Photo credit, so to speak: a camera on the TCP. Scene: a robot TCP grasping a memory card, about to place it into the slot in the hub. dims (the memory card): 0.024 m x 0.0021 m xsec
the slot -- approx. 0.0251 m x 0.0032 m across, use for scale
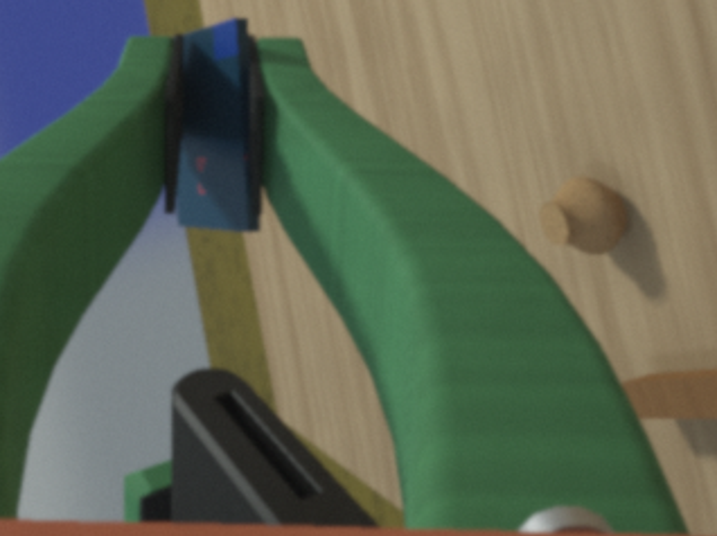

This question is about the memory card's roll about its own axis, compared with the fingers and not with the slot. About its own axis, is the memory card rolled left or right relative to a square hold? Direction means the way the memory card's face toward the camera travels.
Right
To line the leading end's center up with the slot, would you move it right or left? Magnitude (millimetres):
7.8 mm right
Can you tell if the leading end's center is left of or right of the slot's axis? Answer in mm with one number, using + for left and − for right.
7.8
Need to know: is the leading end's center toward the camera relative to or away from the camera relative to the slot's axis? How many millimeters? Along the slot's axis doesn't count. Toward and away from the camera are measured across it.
13.3 mm away
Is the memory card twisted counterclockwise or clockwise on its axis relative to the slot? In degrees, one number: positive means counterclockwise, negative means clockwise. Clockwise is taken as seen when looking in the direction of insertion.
0
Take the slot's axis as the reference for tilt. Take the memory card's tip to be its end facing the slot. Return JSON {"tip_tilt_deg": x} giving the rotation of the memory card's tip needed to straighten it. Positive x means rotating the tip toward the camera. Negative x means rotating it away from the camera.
{"tip_tilt_deg": -22}
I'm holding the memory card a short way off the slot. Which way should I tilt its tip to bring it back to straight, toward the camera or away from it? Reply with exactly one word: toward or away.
away
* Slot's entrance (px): (263, 440)
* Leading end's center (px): (216, 228)
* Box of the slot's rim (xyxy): [214, 391, 320, 498]
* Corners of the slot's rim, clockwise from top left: (214, 396), (231, 391), (320, 490), (301, 498)
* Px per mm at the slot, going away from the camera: 4.5
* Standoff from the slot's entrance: 27.7 mm
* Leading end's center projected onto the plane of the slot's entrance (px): (214, 383)
